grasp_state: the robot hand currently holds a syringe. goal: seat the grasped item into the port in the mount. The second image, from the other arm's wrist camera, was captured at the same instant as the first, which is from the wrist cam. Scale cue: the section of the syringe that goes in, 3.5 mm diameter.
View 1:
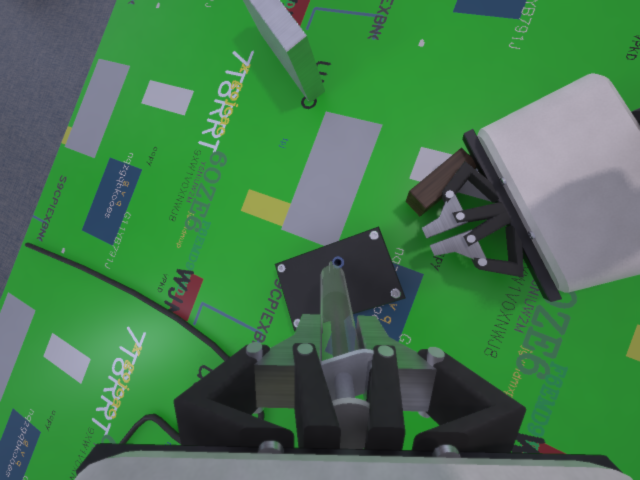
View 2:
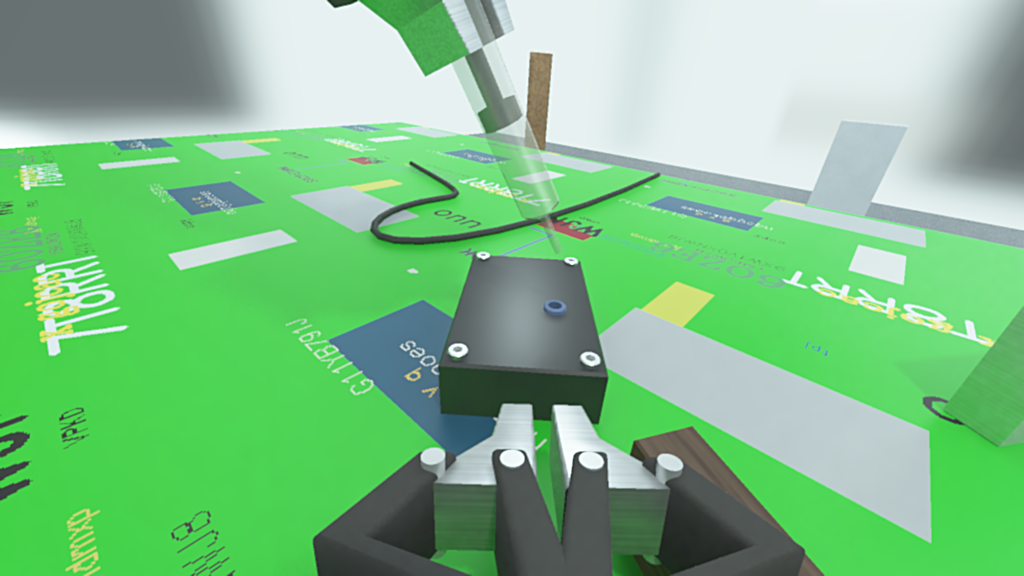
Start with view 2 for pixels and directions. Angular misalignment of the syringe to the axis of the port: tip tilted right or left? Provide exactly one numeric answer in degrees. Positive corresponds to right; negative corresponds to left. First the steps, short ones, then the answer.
Tip at [558, 251]
50 mm back along its center line: [501, 118]
If it were straight, that would be at [575, 102]
The difference has a component of 70.3 px left
At about 3.25 px/mm, that's 70.3 / 3.25 = 21.6 mm
Its back end leans asin(21.6 / 50) = 26° that way, so its tip points right
Answer: 26
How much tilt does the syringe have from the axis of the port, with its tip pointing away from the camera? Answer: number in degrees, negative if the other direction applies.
8
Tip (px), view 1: [331, 263]
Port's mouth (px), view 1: [337, 262]
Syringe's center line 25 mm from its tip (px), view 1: [333, 280]
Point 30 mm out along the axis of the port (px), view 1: [329, 261]
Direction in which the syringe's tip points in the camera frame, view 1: [0.00, -0.30, 0.95]
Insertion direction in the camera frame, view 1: [0.24, 0.10, 0.97]
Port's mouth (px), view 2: [555, 305]
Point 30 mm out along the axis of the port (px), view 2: [563, 233]
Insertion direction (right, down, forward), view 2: [-0.04, 0.87, 0.48]
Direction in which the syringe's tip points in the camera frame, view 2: [0.41, 0.77, 0.49]
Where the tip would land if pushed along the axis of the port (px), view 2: [553, 304]
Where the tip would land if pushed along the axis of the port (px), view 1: [337, 263]
